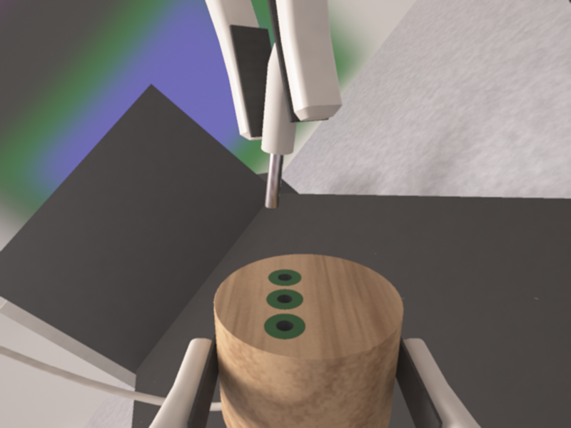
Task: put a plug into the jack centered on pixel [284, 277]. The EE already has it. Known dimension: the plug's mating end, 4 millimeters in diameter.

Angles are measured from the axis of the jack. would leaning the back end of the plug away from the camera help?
yes

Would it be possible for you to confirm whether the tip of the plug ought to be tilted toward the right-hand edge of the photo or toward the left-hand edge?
It ought to be tilted toward the right-hand edge.

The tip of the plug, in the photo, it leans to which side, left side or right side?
left

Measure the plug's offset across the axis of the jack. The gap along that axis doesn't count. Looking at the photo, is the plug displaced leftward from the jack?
Yes

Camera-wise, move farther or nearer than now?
Nearer

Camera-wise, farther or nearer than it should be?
Farther

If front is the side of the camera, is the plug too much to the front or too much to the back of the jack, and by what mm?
Too much to the back, 8.6 mm.
